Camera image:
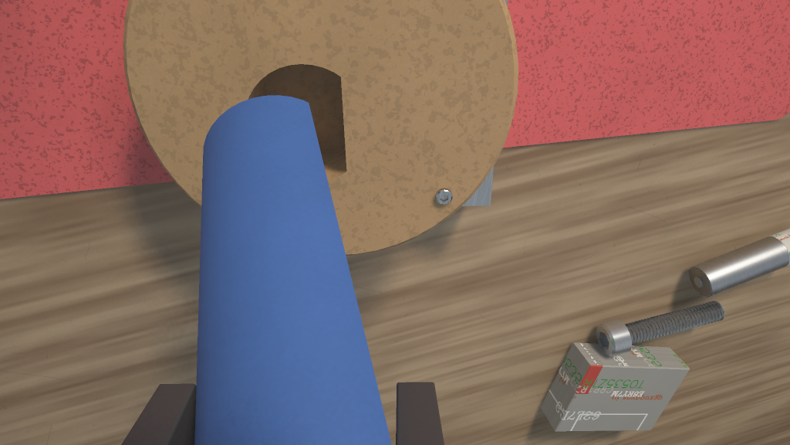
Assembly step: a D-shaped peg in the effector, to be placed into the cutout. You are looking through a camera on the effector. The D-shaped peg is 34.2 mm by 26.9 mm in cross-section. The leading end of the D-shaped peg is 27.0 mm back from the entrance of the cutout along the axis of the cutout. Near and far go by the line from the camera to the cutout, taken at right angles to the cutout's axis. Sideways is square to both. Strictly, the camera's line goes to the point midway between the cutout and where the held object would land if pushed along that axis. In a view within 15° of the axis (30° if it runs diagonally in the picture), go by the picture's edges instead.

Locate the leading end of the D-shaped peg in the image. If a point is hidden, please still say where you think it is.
[275, 154]
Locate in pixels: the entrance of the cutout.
[306, 126]
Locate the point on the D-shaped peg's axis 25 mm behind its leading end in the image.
[284, 220]
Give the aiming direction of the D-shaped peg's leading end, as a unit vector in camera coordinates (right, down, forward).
[-0.23, -0.66, 0.72]
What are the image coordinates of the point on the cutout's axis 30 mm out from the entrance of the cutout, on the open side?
[289, 168]
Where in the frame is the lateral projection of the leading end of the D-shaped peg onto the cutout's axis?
[291, 163]
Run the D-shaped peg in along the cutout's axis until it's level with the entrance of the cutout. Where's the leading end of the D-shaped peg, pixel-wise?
[293, 118]
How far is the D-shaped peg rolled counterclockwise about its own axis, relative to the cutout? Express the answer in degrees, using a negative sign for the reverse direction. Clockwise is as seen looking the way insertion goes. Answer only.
1
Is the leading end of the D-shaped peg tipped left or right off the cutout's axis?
left
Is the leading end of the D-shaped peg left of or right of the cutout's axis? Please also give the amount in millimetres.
left, 5 mm
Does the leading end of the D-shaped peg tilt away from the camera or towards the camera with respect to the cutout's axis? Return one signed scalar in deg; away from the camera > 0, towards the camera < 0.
-5
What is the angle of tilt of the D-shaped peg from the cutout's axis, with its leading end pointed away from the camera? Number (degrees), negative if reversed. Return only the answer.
-5
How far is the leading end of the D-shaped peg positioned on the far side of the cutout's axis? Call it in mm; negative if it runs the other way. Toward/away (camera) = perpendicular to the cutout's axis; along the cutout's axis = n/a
0
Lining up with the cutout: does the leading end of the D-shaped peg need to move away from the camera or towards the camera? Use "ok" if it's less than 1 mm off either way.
ok
